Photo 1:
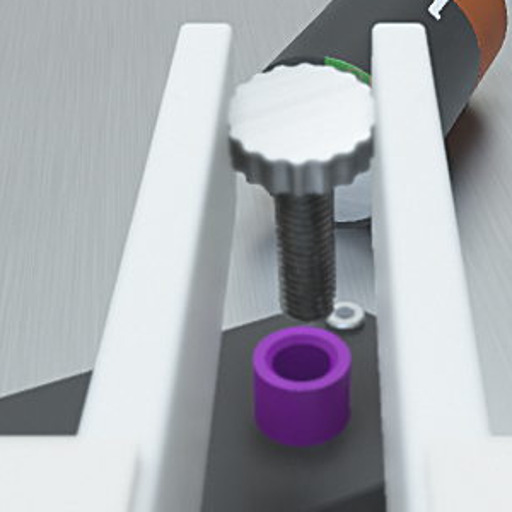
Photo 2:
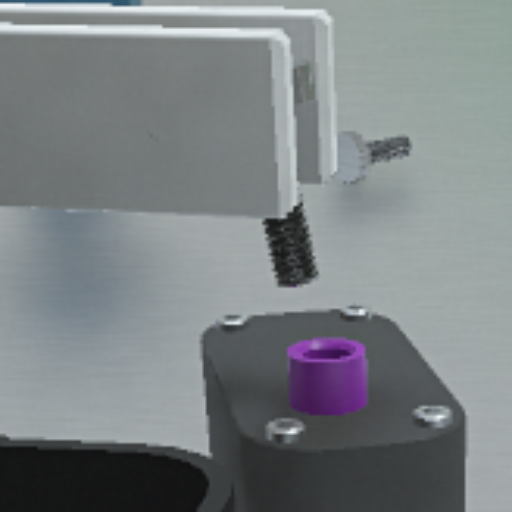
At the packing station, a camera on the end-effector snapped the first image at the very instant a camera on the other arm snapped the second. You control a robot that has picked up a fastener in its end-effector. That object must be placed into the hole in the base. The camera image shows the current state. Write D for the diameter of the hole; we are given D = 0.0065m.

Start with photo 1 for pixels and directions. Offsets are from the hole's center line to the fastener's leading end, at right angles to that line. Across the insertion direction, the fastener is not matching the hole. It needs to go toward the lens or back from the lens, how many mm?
Back from the lens, 3.2 mm.
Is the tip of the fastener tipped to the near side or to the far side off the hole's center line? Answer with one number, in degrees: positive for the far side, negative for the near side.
11
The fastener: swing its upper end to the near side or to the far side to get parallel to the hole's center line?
far side
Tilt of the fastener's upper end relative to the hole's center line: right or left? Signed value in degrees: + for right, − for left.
-1
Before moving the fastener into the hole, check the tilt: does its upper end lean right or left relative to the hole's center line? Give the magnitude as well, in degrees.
1 degree left
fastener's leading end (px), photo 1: (307, 304)
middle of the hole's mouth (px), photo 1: (301, 357)
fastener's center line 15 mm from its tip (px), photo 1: (304, 193)
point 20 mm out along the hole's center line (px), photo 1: (300, 194)
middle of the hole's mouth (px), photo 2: (326, 350)
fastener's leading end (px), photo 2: (298, 281)
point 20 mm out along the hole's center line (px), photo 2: (319, 192)
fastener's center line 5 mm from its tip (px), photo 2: (289, 242)
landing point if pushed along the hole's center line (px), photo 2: (301, 350)
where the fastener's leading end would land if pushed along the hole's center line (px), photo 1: (308, 377)
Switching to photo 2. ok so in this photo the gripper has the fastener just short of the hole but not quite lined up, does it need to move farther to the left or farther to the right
farther to the right
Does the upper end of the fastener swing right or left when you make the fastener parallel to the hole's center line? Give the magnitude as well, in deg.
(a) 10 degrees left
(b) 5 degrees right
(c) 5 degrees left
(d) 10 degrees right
d
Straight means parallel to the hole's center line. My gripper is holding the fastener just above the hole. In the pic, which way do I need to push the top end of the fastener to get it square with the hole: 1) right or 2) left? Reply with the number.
1
